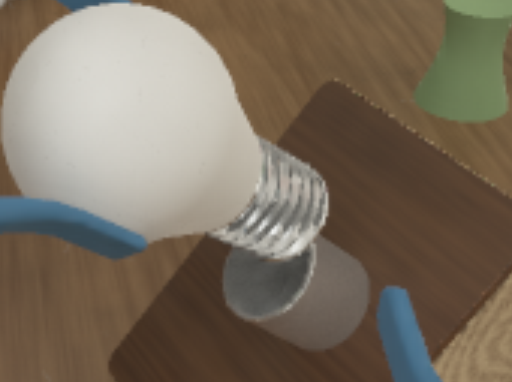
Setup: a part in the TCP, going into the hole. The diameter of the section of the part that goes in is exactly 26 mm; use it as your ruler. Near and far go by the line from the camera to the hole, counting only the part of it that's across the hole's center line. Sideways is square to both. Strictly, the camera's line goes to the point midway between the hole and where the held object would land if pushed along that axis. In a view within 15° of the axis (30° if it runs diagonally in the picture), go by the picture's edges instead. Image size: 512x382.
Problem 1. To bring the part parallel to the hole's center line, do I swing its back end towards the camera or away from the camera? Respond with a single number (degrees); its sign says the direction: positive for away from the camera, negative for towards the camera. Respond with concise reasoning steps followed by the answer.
Leading end at (288, 215)
50 mm back along its center line: (142, 138)
If it were straight, that would be at (155, 126)
The difference has a component of 5.7 px away from the camera
At about 2.96 px/mm, that's 5.7 / 2.96 = 1.9 mm
Its back end leans asin(1.9 / 50) = 2° that way, so its leading end points towards the camera
Final answer: -2
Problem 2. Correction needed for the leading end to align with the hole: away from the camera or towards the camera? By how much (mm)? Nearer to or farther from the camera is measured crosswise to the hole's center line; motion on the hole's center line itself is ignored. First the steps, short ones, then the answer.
Leading end at (288, 215), hole at (266, 267)
Gap along the axis ≈ 14.7 mm
Pushed straight in, it lands at (320, 236)
Its miss has a component of 28.8 px towards the camera
Scale that way ≈ 2.92 px/mm
Offset = 28.8 / 2.92 = 9.9 mm
Final answer: away, 9.9 mm
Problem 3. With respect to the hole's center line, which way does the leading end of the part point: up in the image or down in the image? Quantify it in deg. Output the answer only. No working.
up, 4°
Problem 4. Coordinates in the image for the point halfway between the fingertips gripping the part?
(140, 137)
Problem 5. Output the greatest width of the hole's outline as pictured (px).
102 px
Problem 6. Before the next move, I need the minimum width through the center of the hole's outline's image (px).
76 px
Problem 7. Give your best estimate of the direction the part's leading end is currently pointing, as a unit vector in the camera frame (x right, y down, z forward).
[0.72, 0.26, 0.65]
